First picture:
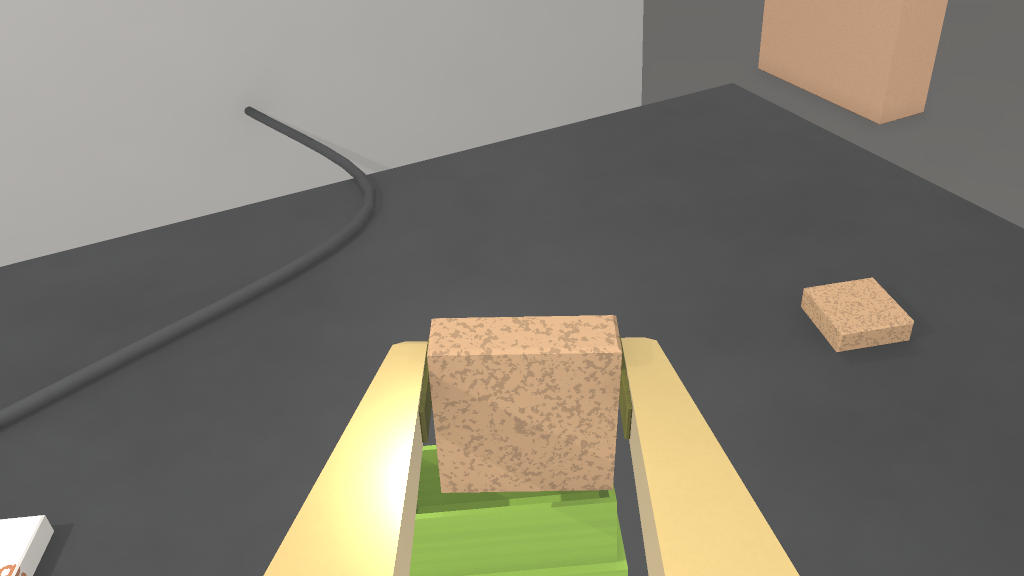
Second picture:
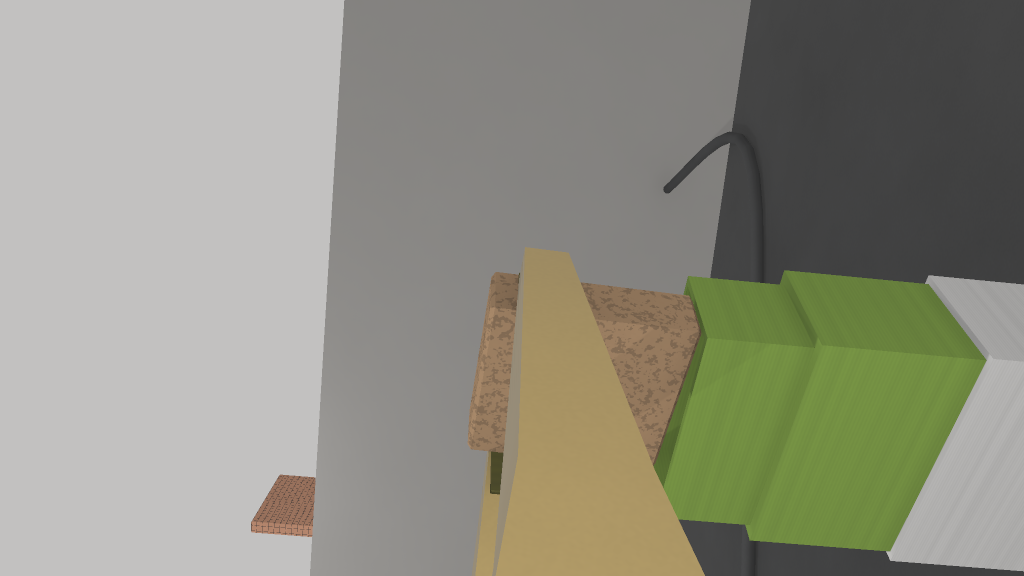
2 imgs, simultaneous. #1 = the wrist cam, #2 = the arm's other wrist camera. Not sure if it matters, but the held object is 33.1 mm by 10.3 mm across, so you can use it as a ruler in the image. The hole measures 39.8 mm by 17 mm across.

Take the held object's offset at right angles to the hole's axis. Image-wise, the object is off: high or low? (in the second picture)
High
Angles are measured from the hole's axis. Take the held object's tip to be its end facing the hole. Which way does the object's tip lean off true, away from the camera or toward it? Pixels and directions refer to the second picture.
Away
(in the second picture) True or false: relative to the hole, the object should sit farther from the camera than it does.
True
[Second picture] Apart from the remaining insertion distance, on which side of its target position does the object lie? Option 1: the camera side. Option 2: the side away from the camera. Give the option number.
1
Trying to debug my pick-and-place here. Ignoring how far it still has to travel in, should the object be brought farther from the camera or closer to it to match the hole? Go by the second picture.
Farther
